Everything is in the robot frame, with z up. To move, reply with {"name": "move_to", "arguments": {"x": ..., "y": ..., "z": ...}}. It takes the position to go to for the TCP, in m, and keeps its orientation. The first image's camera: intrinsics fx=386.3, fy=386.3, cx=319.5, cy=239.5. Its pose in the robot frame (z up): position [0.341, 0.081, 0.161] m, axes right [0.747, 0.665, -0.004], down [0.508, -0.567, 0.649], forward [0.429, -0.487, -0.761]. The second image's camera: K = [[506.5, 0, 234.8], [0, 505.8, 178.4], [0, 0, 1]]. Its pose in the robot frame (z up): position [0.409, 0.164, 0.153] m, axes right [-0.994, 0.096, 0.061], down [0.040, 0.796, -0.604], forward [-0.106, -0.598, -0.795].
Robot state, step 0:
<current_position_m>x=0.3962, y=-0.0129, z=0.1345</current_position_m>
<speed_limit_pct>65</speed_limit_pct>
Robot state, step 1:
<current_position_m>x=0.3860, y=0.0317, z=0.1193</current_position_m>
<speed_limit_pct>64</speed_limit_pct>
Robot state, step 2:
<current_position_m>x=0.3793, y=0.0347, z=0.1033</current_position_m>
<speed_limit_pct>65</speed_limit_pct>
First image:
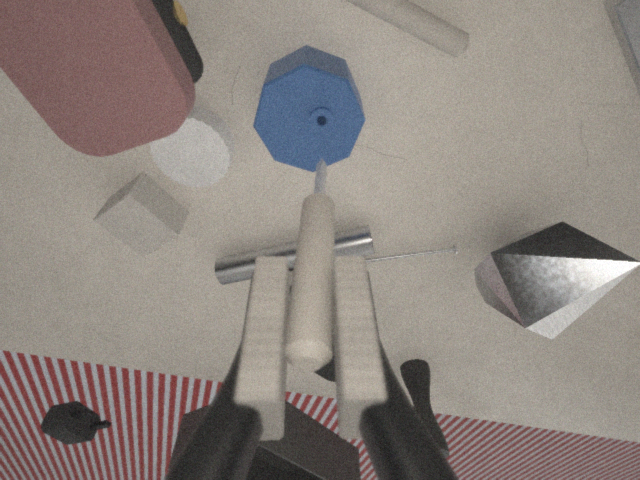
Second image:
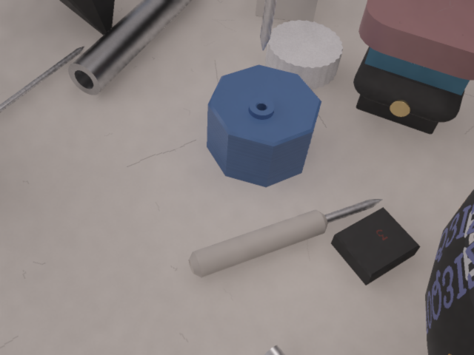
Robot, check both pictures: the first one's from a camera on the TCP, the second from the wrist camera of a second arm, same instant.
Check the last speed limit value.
65%
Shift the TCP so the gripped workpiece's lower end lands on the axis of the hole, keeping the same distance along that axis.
{"name": "move_to", "arguments": {"x": 0.3775, "y": 0.0365, "z": 0.1033}}
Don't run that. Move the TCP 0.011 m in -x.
{"name": "move_to", "arguments": {"x": 0.3683, "y": 0.0347, "z": 0.1033}}
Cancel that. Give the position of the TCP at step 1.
x=0.3860, y=0.0317, z=0.1193
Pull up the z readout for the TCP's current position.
0.1033 m
